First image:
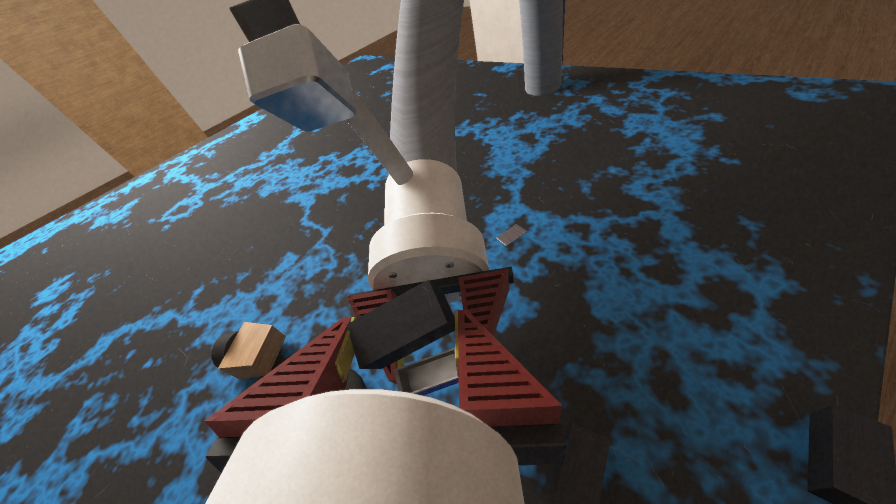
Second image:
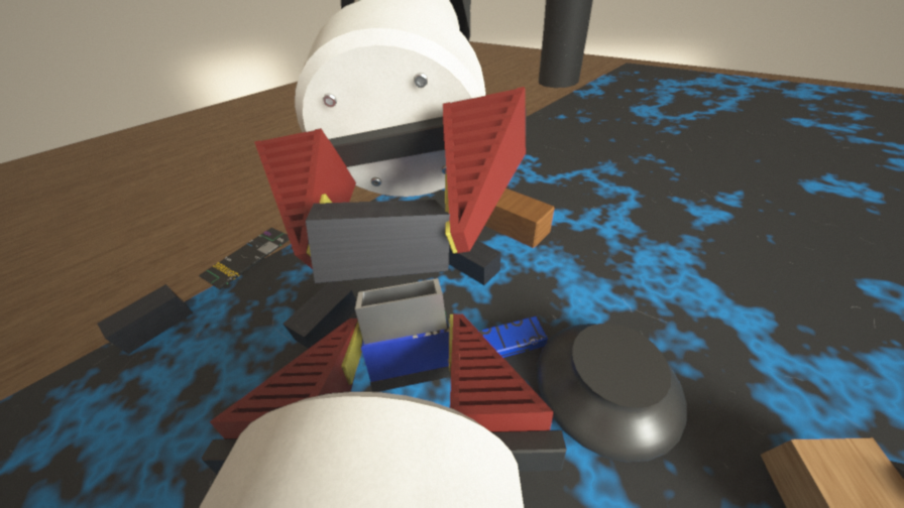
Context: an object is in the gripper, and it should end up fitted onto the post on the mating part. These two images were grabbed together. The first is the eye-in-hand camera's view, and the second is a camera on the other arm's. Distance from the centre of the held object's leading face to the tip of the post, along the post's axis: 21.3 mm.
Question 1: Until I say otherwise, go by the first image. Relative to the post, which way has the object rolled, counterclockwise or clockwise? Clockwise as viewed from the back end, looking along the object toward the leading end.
Counterclockwise
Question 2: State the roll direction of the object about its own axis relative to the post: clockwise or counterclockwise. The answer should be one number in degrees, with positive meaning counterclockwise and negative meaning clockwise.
+6
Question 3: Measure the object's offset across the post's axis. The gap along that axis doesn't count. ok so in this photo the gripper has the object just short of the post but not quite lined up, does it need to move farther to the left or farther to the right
farther to the right
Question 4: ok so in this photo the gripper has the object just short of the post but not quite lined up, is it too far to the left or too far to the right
too far to the left
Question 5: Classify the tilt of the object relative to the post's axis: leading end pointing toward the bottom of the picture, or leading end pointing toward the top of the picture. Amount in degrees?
Up, 1°
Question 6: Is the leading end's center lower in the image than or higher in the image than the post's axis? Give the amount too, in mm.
Higher, 18.0 mm
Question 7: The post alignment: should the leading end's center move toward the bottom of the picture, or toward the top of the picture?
Down
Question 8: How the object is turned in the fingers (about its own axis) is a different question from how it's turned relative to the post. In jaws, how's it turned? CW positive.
-22°
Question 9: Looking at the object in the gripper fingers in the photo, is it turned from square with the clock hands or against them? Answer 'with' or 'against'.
against
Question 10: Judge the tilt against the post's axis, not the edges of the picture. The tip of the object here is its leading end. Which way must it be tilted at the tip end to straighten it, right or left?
left
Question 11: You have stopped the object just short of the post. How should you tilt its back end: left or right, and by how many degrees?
Right, 8°
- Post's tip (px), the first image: [429, 372]
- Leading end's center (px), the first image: [412, 328]
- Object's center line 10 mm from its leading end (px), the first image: [403, 326]
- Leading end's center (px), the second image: [382, 264]
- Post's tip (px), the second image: [399, 292]
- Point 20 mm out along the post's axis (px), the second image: [390, 247]
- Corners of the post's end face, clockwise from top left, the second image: [358, 292], [437, 278], [442, 293], [355, 309]
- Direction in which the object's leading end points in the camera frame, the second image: [-0.04, 0.92, 0.39]
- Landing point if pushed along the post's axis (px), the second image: [393, 318]
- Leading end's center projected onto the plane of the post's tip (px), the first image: [423, 334]
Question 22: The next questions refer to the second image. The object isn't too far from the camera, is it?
No, it isn't.
